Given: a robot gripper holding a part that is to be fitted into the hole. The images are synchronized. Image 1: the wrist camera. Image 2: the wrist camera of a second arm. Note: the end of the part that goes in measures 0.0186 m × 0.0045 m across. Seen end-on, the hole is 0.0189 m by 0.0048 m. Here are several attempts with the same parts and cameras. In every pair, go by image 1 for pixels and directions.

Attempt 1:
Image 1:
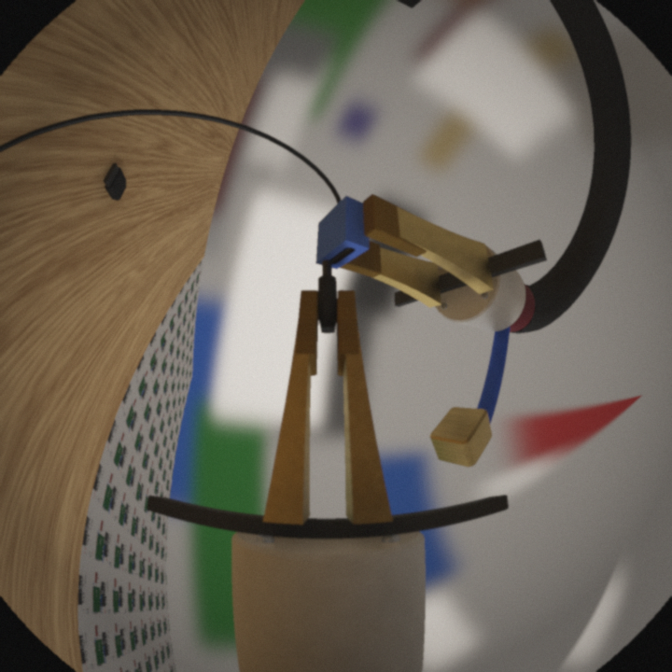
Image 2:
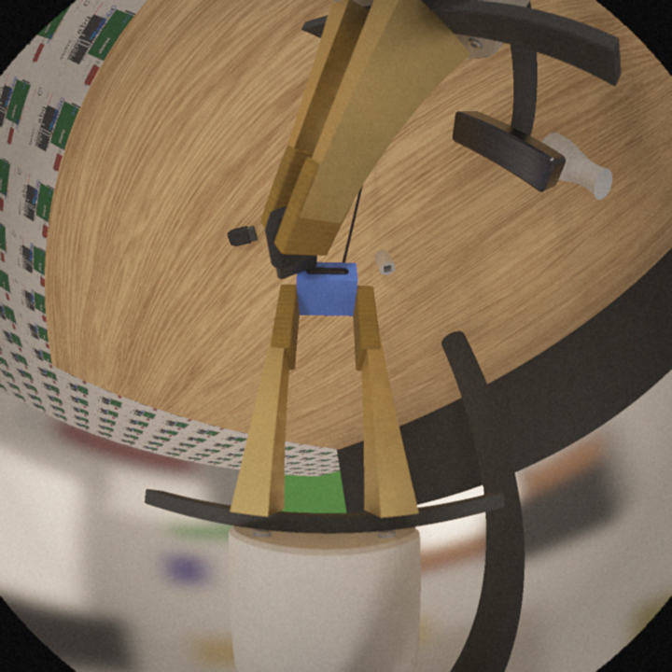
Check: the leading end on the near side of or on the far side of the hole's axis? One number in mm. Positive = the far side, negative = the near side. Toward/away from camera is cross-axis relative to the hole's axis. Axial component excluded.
11.3
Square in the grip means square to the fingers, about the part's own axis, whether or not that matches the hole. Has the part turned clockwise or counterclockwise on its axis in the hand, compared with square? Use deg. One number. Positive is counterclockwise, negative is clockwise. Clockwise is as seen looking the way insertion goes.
0
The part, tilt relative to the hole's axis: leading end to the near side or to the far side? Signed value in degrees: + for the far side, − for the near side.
-2
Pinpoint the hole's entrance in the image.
(340, 256)

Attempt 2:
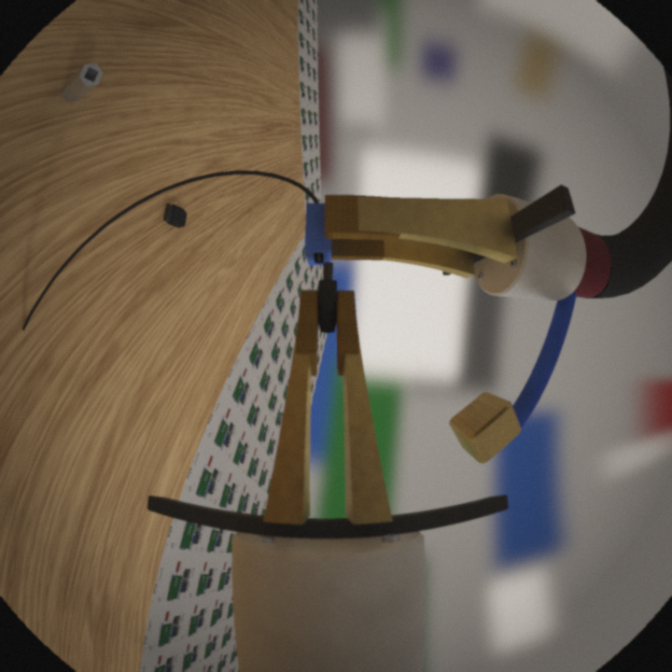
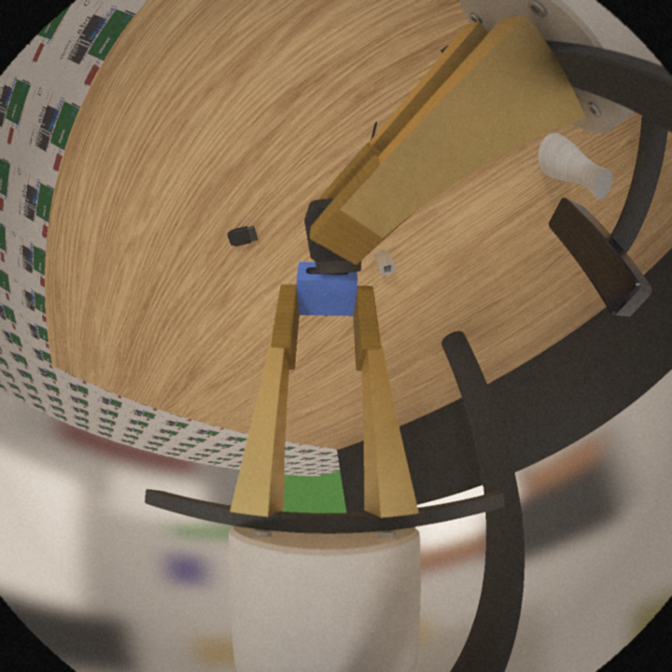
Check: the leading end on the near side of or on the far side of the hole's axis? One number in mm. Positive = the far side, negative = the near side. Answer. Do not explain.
-4.8
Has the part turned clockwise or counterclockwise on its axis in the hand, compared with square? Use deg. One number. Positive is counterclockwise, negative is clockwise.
0
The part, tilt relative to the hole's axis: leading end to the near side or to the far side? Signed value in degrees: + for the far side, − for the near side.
-6
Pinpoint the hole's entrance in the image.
(318, 258)
